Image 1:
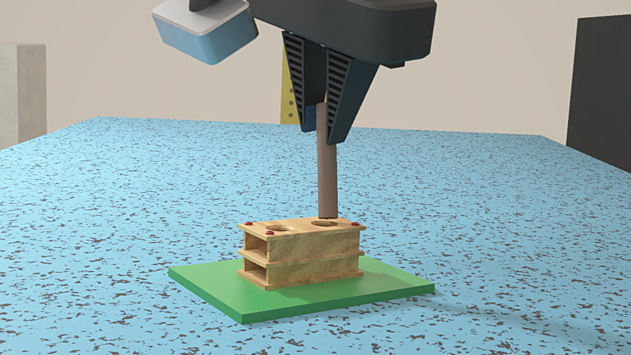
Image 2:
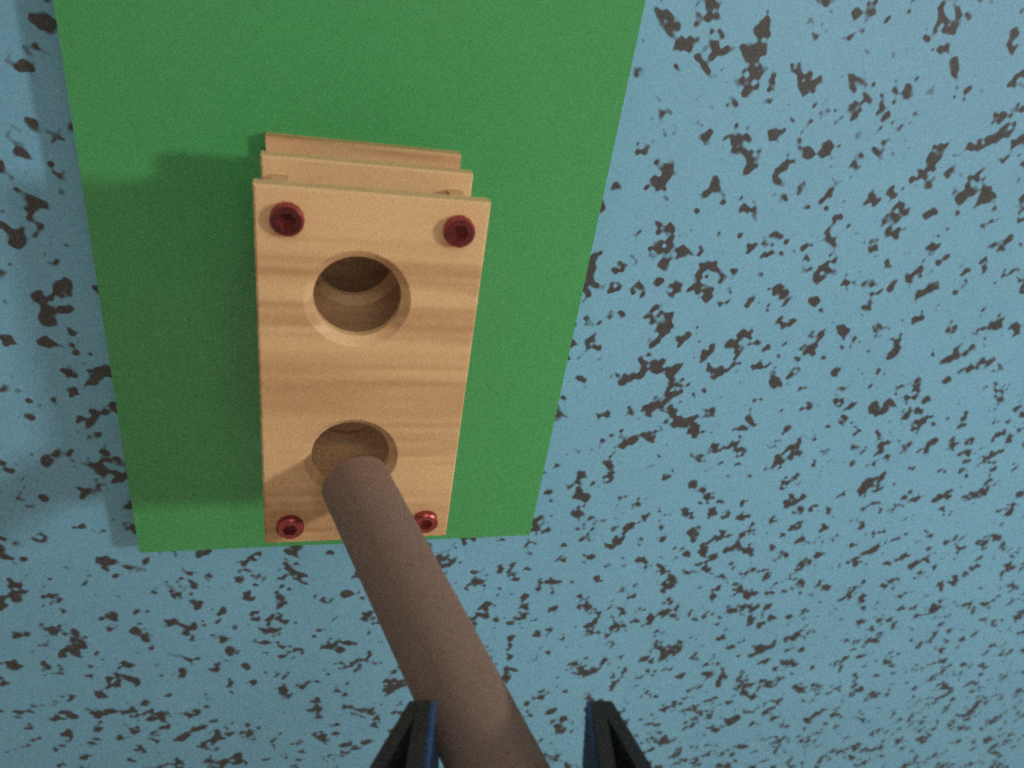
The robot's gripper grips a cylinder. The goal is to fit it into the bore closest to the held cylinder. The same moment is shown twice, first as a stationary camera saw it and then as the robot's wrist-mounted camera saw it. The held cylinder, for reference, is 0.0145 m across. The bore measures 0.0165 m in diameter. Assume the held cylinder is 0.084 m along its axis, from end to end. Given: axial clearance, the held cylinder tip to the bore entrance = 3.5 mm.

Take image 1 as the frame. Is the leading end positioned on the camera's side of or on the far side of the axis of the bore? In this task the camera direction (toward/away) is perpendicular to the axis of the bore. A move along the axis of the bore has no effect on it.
far side
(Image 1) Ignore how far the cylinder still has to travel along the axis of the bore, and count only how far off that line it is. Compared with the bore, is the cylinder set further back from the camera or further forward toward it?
Further back
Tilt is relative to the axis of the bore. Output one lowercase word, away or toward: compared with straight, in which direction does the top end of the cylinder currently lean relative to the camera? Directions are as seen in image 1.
away
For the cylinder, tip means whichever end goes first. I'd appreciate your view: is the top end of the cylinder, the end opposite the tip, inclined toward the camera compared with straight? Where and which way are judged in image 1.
No
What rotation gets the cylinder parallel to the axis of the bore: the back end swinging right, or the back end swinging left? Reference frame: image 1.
right
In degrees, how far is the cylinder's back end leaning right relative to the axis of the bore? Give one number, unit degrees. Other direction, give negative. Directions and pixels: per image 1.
-4
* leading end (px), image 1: (328, 218)
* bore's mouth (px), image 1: (324, 223)
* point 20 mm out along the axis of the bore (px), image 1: (325, 196)
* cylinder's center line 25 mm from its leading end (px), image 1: (327, 183)
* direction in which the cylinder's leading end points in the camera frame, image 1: [0.02, 0.99, -0.17]
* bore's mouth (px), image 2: (351, 457)
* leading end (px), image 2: (354, 481)
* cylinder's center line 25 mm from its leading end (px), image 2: (399, 572)
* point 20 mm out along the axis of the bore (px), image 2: (354, 521)
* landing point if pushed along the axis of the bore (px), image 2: (354, 471)
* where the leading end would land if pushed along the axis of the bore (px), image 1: (328, 222)
